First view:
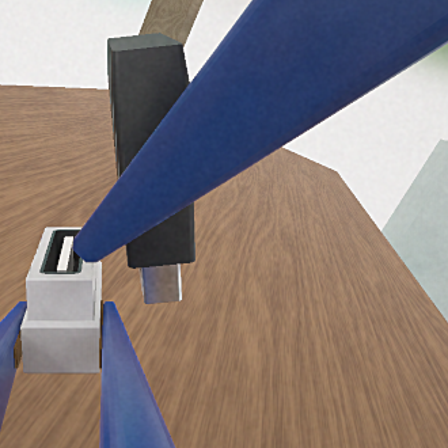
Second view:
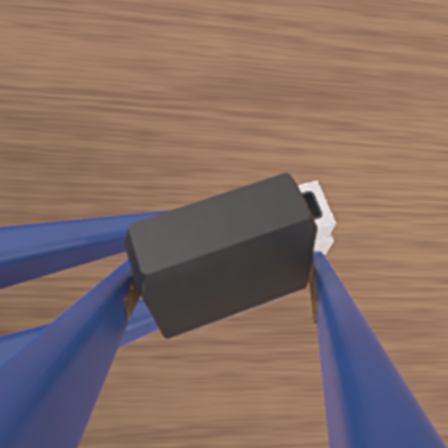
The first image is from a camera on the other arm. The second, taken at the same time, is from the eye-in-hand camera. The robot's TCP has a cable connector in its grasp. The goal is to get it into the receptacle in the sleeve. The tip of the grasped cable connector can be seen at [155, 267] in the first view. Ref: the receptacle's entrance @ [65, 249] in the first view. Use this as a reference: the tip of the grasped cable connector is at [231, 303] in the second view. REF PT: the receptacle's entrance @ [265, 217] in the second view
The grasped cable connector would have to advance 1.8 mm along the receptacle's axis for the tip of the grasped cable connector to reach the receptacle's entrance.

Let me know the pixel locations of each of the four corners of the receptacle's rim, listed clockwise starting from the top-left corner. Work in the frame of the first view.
[55, 230], [83, 230], [77, 272], [42, 272]
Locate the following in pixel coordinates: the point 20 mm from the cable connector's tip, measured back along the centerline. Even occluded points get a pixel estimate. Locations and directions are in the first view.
[149, 180]
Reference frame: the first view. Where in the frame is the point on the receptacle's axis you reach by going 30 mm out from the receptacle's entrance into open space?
[61, 127]
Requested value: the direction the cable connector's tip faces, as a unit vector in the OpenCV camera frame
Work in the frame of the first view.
[0.10, 0.90, 0.43]
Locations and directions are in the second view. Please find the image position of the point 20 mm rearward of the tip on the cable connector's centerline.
[227, 274]
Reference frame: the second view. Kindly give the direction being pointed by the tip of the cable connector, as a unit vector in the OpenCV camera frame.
[0.01, 0.49, 0.87]
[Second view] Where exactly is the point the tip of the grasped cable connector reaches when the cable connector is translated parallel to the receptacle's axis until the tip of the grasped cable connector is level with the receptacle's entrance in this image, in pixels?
[231, 305]
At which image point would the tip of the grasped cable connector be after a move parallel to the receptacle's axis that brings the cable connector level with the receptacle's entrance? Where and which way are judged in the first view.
[154, 275]
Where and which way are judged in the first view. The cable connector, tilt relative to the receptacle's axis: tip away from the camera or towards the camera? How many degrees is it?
5.4 degrees away
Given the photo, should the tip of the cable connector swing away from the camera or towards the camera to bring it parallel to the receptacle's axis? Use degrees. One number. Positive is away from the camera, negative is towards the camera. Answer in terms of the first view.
-5.4
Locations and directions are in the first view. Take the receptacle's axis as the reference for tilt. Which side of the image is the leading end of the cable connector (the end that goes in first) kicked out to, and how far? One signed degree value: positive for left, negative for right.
-5.7°
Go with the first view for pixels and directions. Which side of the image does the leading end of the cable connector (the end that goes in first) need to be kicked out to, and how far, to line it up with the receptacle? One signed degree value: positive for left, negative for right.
5.7°
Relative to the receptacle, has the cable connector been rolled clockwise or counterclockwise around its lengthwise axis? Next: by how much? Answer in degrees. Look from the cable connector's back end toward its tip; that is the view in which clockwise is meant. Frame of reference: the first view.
1.2 degrees counterclockwise
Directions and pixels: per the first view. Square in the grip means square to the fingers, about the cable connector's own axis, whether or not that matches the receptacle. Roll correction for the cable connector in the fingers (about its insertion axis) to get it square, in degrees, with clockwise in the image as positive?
22.2°
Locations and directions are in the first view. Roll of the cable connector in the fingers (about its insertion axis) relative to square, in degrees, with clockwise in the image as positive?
-22.2°
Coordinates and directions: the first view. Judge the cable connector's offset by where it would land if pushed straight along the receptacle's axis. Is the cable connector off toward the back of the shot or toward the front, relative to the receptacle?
Toward the front
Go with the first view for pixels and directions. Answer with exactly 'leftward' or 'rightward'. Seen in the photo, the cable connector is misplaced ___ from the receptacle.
rightward
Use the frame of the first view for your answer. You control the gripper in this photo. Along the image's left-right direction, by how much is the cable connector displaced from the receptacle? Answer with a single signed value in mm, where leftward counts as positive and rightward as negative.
-21.0 mm
